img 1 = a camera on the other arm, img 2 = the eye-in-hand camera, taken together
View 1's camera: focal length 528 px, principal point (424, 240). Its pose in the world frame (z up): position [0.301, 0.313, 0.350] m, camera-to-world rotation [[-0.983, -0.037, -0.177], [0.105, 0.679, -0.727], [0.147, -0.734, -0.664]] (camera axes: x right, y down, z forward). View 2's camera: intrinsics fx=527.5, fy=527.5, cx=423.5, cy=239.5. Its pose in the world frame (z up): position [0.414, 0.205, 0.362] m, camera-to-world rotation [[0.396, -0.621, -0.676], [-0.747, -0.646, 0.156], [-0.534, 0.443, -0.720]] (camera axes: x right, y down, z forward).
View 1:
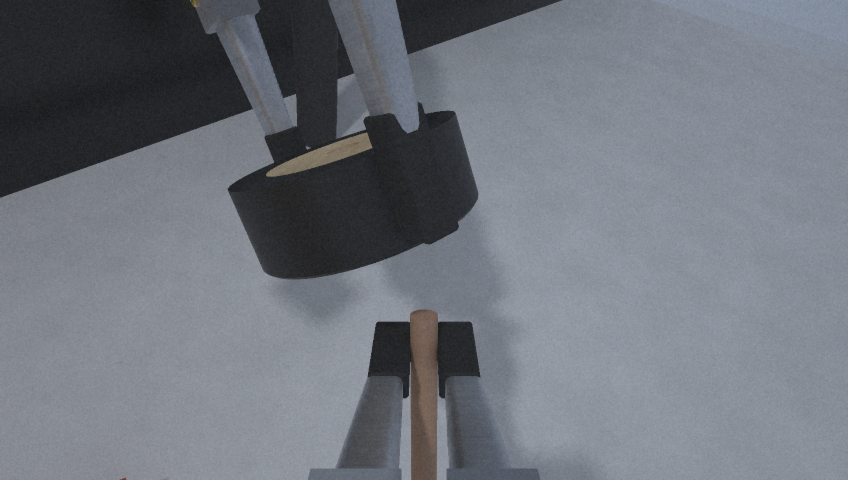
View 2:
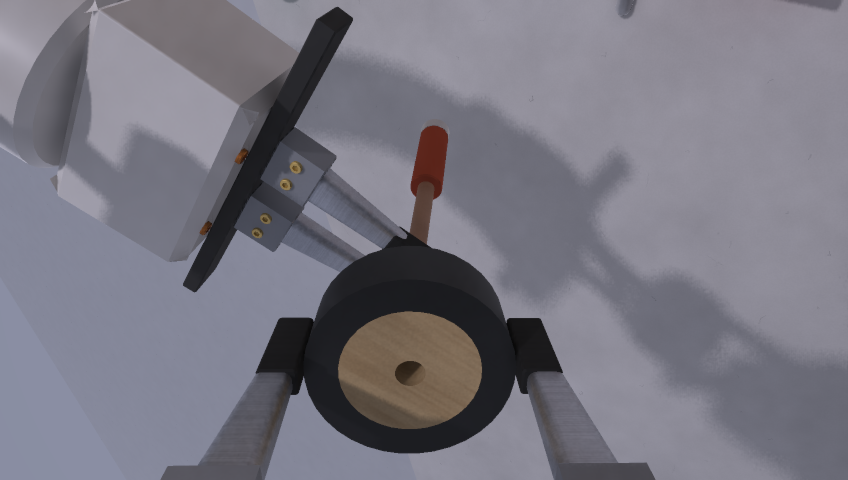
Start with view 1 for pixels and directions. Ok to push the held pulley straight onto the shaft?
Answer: Not yet. Swing the held pulley's tail end 17 degrees right and 3 degrees to the far side, pivoting on its leading end. Move the held pulley 13.1 mm right and 3.3 mm to the far side. Then guide it straight on.
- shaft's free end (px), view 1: (423, 314)
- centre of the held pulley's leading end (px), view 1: (371, 227)
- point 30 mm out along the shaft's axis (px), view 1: (423, 204)
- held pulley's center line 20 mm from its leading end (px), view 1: (343, 149)
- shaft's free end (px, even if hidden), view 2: (408, 298)
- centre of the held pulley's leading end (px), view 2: (410, 329)
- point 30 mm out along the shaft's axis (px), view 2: (396, 369)
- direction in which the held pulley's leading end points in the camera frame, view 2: [-0.02, -0.40, 0.92]
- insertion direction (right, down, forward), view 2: [0.09, -0.64, 0.76]
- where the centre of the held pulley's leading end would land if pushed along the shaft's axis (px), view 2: (419, 271)
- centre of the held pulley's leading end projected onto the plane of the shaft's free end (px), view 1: (373, 321)
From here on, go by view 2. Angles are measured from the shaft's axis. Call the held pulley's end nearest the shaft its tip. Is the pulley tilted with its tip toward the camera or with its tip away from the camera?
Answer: It's tilted 17° with its tip away from the camera.
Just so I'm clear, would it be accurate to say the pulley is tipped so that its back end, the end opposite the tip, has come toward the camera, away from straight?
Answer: Yes
